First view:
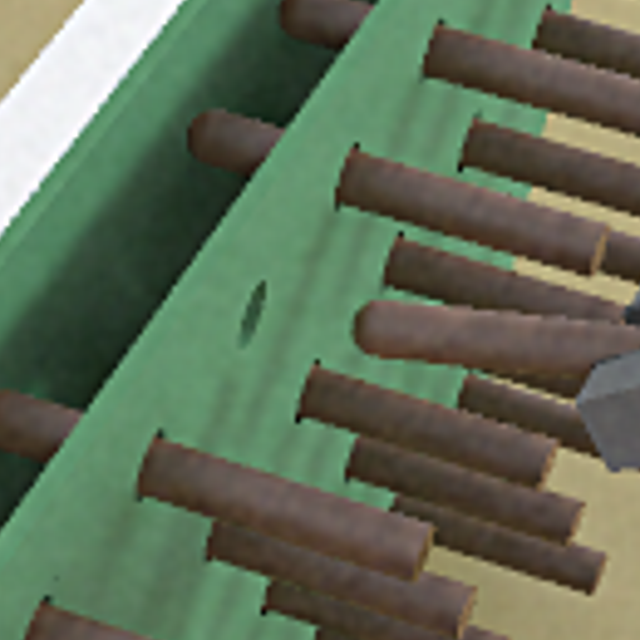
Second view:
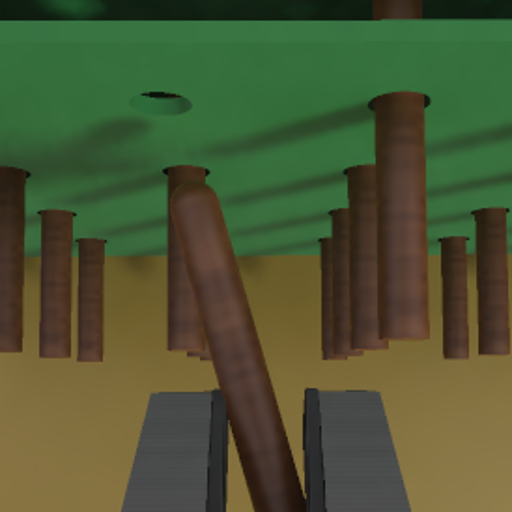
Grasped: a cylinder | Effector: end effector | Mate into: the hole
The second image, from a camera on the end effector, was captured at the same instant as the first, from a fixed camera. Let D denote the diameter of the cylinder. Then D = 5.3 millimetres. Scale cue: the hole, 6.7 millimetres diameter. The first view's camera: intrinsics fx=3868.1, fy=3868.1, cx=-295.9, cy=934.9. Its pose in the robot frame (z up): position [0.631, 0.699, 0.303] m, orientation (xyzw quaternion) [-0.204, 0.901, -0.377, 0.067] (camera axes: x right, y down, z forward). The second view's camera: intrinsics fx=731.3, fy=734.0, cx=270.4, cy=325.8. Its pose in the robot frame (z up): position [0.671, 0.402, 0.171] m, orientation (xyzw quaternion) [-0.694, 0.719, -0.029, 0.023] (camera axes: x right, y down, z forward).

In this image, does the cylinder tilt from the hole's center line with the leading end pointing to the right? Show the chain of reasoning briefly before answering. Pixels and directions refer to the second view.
Leading end at (188, 183)
30 mm back along its center line: (267, 461)
If it were straight, that would be at (187, 471)
The difference has a component of 77.8 px to the right
At about 9.81 px/mm, that's 77.8 / 9.81 = 7.9 mm
Its back end leans asin(7.9 / 30) = 15° that way, so its leading end points to the left
=> no
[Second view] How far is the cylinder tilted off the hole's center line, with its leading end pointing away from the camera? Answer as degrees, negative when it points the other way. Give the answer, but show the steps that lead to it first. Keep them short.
If it were straight, the cylinder would be seen about 75° from end-on
It's seen about 72° from end-on
Its back end leans 75 - 72 = 3° nearer to the camera, so its leading end points further from the camera
=> 3
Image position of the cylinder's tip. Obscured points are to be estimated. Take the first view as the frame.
(351, 325)
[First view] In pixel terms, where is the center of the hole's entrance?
(252, 314)
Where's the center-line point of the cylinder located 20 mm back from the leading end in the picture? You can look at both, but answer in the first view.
(573, 349)
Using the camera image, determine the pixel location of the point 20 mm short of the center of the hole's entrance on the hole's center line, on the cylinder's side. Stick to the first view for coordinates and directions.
(461, 379)
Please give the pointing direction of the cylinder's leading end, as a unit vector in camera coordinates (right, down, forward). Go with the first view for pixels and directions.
[-0.98, -0.13, 0.13]
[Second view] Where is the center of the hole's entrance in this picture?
(161, 104)
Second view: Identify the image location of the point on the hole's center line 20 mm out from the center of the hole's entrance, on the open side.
(160, 292)
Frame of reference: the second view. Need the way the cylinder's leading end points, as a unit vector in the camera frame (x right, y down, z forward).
[-0.28, -0.95, 0.10]
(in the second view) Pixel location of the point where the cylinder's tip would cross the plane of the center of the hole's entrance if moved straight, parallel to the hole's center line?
(188, 104)
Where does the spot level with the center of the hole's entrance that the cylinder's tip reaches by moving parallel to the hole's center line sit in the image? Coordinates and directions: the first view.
(263, 298)
